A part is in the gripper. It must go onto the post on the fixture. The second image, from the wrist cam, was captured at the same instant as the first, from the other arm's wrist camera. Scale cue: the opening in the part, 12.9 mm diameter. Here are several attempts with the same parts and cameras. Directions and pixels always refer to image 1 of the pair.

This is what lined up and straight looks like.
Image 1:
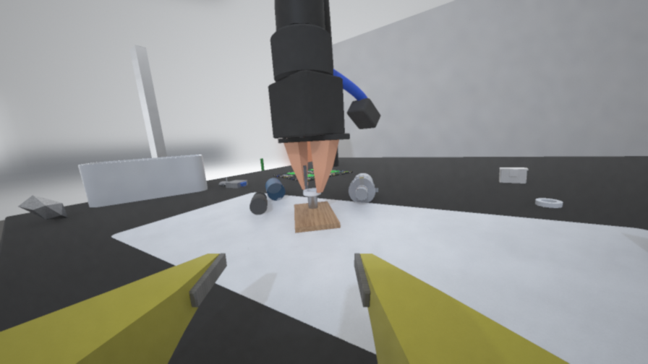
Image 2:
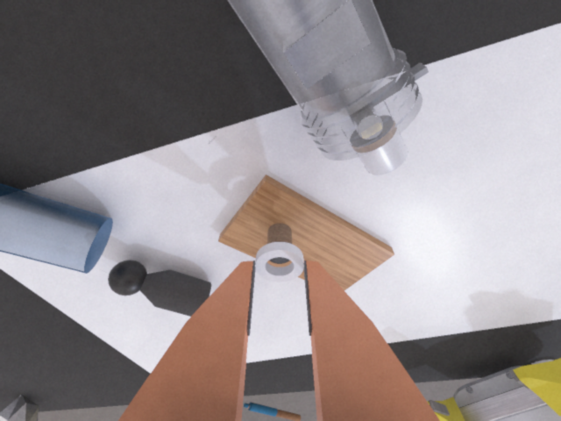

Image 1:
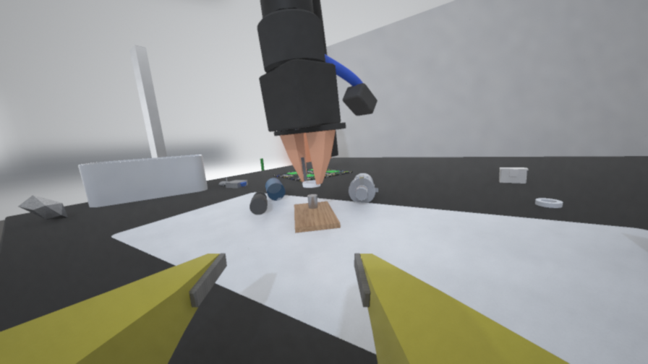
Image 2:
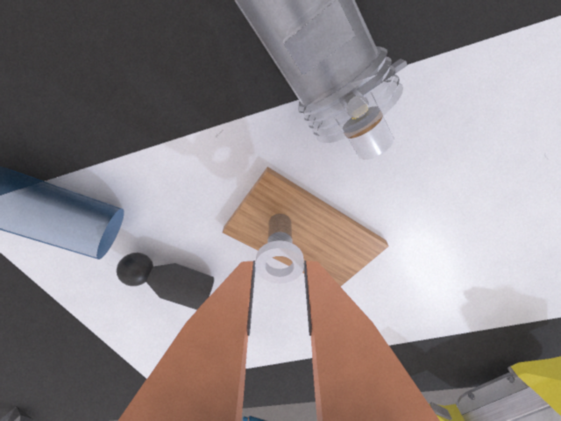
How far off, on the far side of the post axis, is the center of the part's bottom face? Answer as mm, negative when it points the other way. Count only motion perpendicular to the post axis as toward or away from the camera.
0
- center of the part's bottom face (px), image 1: (311, 185)
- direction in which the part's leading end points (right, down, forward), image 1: [0.06, 0.98, 0.18]

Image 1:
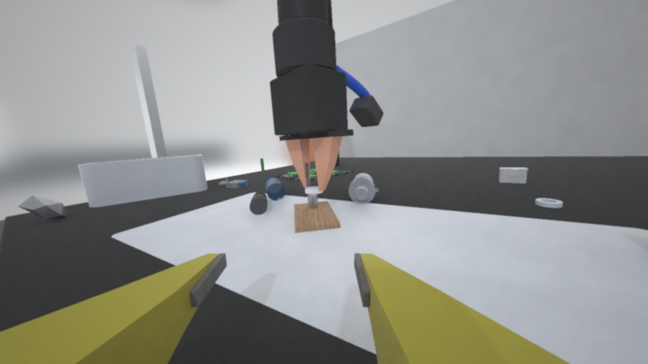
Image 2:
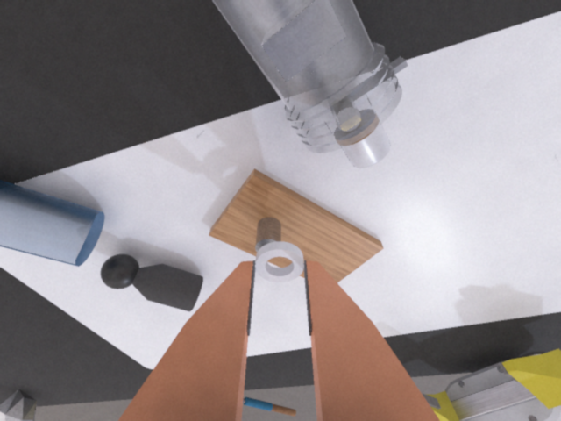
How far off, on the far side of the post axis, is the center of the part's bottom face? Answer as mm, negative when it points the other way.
-5
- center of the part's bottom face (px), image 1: (314, 192)
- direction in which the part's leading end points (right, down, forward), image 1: [0.03, 0.99, 0.16]
